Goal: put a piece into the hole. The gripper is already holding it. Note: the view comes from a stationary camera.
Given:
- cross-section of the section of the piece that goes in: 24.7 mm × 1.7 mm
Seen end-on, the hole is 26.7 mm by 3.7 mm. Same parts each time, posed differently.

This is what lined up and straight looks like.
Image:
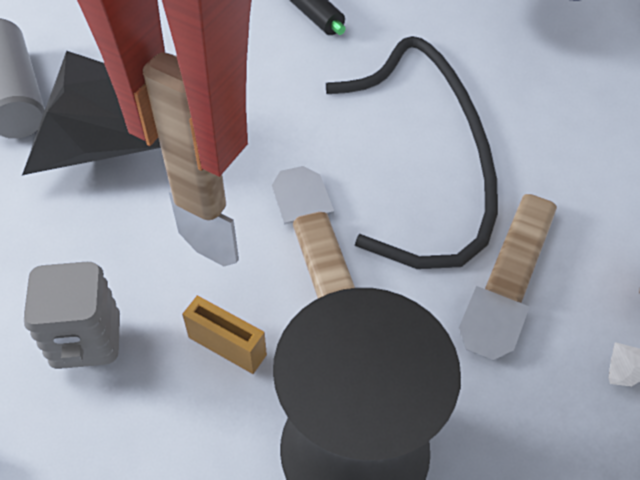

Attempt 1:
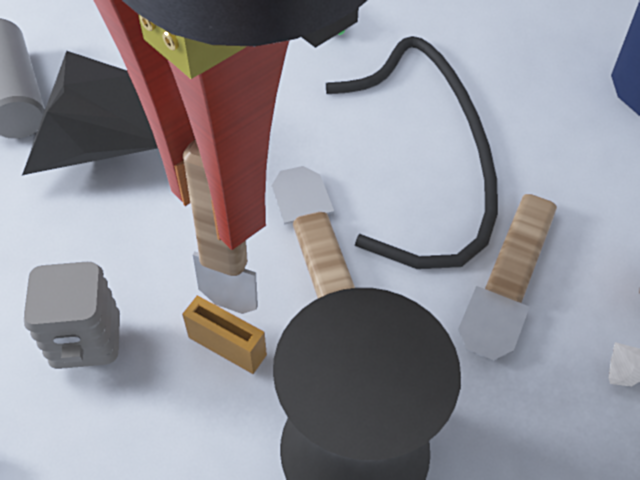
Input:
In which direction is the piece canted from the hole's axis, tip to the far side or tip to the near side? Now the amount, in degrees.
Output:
1.5° to the near side
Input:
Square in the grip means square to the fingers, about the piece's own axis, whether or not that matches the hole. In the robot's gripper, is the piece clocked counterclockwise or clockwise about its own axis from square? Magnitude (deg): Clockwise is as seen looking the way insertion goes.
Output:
26.4° counterclockwise
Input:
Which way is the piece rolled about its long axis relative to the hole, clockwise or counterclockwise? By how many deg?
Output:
9.8° counterclockwise
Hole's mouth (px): (222, 322)
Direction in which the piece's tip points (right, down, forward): [-0.04, 0.59, 0.80]

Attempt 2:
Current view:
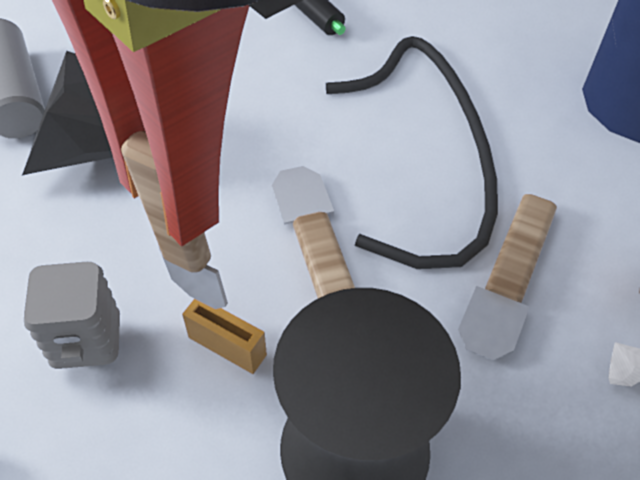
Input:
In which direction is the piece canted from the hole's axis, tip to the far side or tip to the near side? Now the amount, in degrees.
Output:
0.2° to the far side
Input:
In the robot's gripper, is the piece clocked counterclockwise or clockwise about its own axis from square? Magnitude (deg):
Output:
18.2° counterclockwise
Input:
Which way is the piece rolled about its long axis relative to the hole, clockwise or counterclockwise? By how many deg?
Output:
1.0° counterclockwise
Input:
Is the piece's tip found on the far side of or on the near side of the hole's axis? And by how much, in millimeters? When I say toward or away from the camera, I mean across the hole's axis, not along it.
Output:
2 mm to the near side
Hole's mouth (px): (222, 322)
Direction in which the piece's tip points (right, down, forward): [0.04, 0.55, 0.83]

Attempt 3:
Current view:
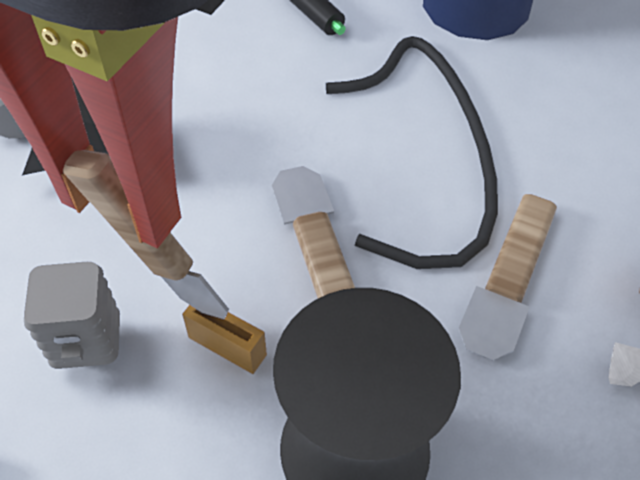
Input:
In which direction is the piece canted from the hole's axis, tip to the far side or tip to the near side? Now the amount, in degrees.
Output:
10.6° to the near side
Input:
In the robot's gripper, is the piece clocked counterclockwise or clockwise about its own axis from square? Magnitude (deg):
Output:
1.0° counterclockwise
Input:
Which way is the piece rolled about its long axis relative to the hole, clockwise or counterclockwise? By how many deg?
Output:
2.8° counterclockwise
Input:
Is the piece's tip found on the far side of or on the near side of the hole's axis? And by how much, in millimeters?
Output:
1 mm to the near side
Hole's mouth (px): (222, 322)
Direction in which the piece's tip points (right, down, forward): [0.35, 0.60, 0.72]
